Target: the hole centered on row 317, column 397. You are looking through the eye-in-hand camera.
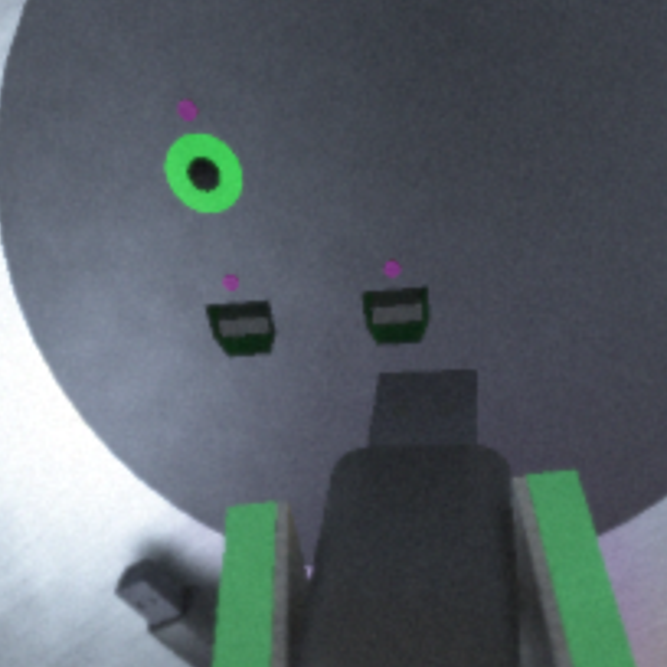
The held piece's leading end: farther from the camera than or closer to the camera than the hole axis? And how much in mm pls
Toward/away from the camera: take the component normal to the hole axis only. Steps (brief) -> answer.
Tip at [429, 407], hole at [397, 317]
Gap along the axis ≈ 37.8 mm
Pushed straight in, it lands at [421, 217]
Its miss has a component of 99.1 px closer to the camera
Scale that way ≈ 7.8 px/mm
Offset = 99.1 / 7.8 = 12.7 mm
=> Closer, 12.7 mm
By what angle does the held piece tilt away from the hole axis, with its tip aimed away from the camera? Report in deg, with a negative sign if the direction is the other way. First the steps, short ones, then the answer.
If it were straight, the held piece would be seen about 35° from end-on
It's seen about 34° from end-on
Its back end leans 35 - 34 = 1° closer to the camera, so its tip points farther from the camera
=> 1
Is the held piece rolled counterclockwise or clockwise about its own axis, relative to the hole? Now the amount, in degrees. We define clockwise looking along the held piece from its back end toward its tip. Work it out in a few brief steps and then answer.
Across its tip, its midline runs from [383, 408] to [477, 405]
Matched to the hole, that would run from [383, 408] to [477, 405]
So it's rolled about 0°
=> 0°
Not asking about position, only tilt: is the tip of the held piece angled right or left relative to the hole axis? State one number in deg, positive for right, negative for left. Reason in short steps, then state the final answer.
Tip at [429, 407]
20 mm back along its center line: [417, 576]
If it were straight, that would be at [437, 580]
The difference has a component of 20.0 px left
At about 14.77 px/mm, that's 20.0 / 14.77 = 1.4 mm
Its back end leans asin(1.4 / 20) = 4° that way, so its tip points right
=> 4
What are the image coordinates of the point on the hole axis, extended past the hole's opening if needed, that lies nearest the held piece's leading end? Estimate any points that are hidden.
[396, 517]
